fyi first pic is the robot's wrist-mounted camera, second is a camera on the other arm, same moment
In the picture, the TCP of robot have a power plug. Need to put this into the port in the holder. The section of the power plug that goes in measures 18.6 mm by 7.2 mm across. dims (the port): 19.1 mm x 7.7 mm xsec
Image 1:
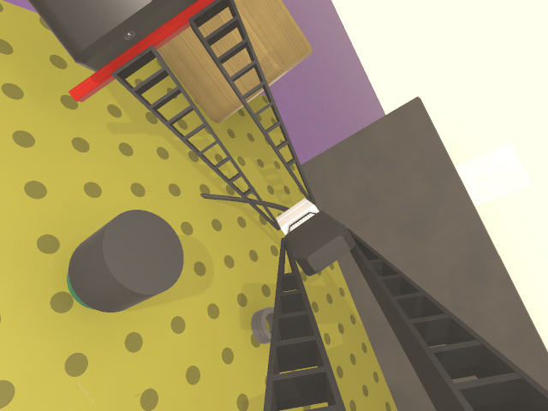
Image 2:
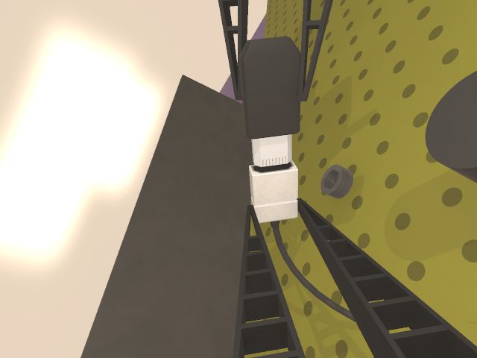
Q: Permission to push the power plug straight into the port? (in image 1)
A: Yes. It's lined up and straight, so guide it straight in.
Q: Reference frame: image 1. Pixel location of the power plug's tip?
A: (303, 225)
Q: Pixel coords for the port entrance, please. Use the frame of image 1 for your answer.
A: (303, 224)
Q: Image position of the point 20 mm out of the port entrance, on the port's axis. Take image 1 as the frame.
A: (309, 232)
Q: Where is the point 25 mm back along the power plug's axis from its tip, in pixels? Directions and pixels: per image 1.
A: (312, 236)
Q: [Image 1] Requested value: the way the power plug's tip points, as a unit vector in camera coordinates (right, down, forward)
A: [-0.09, -0.15, 0.98]
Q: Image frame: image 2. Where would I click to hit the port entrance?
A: (272, 167)
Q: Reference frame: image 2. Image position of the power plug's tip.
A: (272, 162)
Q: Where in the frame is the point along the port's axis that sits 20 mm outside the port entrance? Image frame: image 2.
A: (271, 128)
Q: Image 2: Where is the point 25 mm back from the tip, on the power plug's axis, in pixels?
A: (271, 112)
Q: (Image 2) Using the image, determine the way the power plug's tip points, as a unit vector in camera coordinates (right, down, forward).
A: [0.09, 0.87, 0.48]
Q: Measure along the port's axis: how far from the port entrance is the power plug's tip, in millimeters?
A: 2.7 mm
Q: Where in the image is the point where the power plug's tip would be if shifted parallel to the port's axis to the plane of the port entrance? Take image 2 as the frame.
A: (273, 167)
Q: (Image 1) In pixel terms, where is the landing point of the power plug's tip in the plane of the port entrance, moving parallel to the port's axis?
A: (302, 224)
